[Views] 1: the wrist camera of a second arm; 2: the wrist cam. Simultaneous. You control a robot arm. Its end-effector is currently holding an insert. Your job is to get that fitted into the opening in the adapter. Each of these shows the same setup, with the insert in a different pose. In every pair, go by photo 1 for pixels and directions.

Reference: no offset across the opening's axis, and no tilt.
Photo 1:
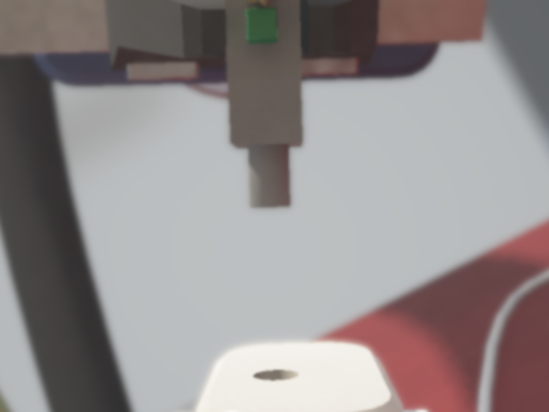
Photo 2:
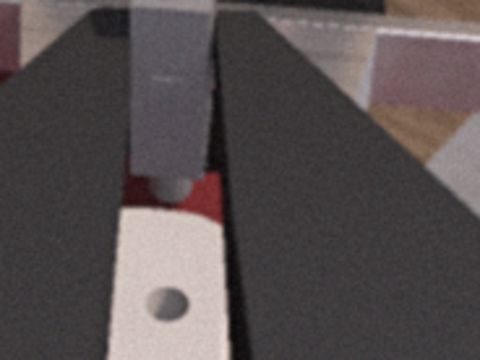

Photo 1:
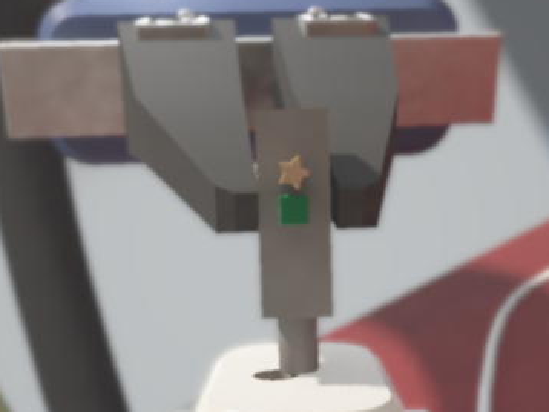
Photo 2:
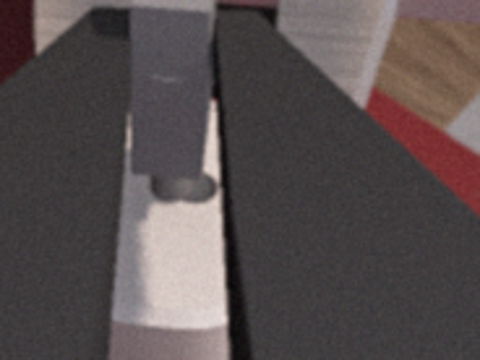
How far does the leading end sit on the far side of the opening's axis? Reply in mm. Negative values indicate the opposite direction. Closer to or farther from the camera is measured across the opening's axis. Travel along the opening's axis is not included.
1.0
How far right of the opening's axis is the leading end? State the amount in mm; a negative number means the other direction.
3.1

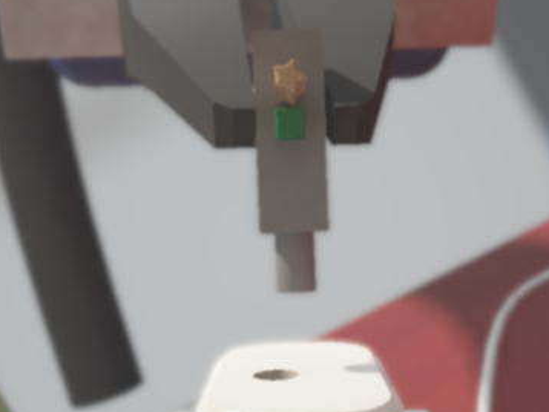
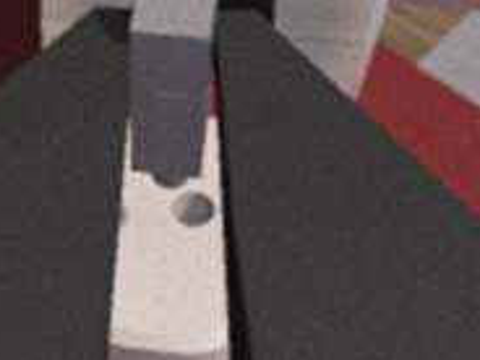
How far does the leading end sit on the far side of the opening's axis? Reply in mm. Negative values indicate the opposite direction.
3.0
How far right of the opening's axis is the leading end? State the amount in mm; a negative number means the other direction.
3.1

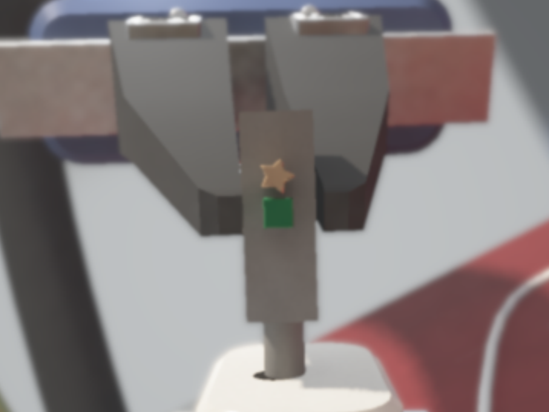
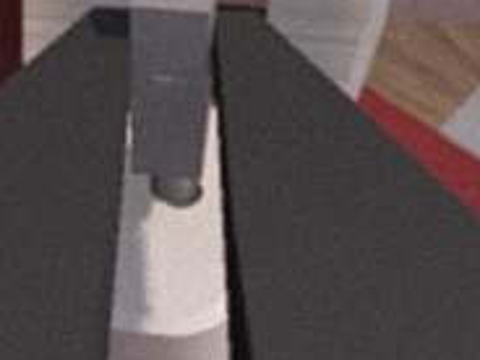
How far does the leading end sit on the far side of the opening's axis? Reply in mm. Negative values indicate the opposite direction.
-0.3
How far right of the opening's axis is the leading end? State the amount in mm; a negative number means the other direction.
1.2
